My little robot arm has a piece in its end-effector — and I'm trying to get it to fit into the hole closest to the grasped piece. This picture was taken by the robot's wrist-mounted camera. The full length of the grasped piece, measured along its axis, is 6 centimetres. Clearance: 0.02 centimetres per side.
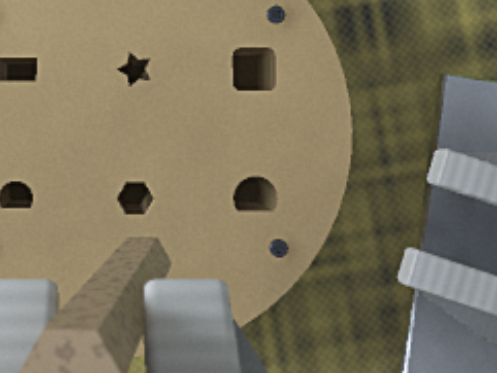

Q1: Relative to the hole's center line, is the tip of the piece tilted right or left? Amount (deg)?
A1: Right, 7 deg
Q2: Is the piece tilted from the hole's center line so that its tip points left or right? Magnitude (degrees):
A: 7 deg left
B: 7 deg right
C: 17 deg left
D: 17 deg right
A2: B
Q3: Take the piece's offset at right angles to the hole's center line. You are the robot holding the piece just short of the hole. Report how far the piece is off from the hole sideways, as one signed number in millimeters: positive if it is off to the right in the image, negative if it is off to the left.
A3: -2 mm
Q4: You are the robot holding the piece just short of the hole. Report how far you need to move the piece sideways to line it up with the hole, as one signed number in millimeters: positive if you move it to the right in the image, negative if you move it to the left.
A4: +2 mm
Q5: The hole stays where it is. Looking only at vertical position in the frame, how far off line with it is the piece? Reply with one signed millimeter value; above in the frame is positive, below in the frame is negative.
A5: -2 mm
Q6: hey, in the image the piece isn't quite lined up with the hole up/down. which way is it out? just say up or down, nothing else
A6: down
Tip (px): (142, 262)
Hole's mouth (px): (135, 198)
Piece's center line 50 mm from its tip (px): (89, 346)
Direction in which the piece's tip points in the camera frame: [0.13, 0.07, 0.99]
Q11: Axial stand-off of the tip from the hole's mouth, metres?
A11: Hard to tell from nearly end-on: about 0.074 to 0.097 m. A look from the side would help.
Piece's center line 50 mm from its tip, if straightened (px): (169, 351)
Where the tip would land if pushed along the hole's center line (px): (126, 206)
